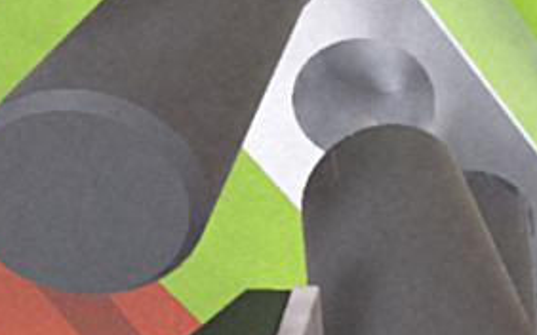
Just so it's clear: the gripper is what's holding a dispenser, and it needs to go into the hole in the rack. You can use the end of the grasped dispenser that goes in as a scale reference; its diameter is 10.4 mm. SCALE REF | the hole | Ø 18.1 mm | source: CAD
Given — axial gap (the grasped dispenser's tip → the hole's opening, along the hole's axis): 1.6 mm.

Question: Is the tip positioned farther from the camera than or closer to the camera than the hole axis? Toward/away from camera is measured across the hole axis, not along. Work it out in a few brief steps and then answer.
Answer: Tip at (363, 121), hole at (363, 101)
Gap along the axis ≈ 1.6 mm
Pushed straight in, it lands at (364, 114)
Its miss has a component of 12.3 px farther from the camera
Scale that way ≈ 6.9 px/mm
Offset = 12.3 / 6.9 = 1.8 mm
Answer: Farther

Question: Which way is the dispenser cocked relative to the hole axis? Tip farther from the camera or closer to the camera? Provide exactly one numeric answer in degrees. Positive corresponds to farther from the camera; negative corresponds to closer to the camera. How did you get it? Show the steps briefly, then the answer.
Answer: Tip at (363, 121)
30 mm back along its center line: (400, 262)
If it were straight, that would be at (322, 300)
The difference has a component of 42.0 px closer to the camera
At about 8.85 px/mm, that's 42.0 / 8.85 = 4.7 mm
Its tail end leans asin(4.7 / 30) = 9° that way, so its tip points farther from the camera
Answer: 9

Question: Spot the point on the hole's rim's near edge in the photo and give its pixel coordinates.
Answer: (378, 39)

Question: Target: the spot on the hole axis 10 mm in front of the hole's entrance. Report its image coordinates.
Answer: (353, 147)

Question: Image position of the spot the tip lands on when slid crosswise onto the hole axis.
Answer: (362, 108)
